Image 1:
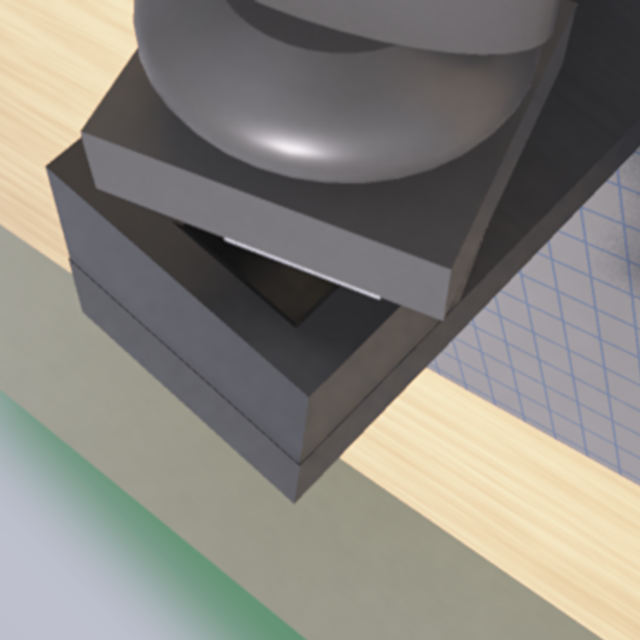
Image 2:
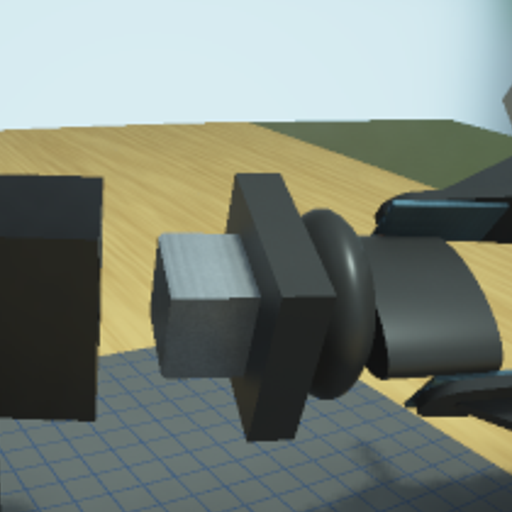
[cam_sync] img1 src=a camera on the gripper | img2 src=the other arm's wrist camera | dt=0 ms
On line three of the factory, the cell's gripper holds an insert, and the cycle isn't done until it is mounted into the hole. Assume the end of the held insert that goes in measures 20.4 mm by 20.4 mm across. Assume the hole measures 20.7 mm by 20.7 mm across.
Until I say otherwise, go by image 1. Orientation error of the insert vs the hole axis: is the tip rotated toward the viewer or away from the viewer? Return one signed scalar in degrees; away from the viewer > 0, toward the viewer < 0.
-4.0

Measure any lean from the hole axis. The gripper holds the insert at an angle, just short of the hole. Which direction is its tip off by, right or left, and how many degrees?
Right, 4.4 degrees

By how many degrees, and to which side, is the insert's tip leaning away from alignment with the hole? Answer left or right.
4.4 degrees, right

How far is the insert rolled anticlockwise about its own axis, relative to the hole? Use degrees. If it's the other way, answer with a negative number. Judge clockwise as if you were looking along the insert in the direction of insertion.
17.9

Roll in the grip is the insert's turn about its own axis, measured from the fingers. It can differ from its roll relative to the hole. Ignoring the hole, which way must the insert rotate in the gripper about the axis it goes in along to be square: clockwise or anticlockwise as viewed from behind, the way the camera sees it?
anticlockwise

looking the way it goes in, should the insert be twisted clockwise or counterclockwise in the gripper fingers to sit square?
counterclockwise

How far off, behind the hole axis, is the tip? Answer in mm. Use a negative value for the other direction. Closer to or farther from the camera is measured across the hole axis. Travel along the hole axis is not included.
-4.5

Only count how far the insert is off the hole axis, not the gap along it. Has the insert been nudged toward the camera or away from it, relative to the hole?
Toward it
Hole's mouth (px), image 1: [291, 220]
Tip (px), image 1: [336, 209]
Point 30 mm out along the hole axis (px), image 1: [301, 87]
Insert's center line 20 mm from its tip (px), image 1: [336, 105]
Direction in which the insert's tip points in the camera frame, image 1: [0.00, 0.48, 0.88]
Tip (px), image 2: [159, 305]
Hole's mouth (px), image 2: [99, 292]
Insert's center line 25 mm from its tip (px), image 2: [281, 304]
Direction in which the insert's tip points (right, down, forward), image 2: [-0.99, -0.01, -0.15]
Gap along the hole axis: 11.9 mm
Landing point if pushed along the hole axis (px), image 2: [98, 304]
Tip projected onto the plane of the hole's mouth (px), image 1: [329, 254]
